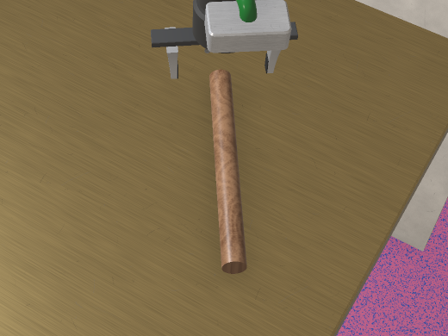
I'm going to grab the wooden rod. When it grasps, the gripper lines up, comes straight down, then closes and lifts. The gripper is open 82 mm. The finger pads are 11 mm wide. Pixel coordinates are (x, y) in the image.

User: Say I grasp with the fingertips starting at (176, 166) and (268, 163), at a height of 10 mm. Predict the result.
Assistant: It's held firmly, and lifts cleanly.
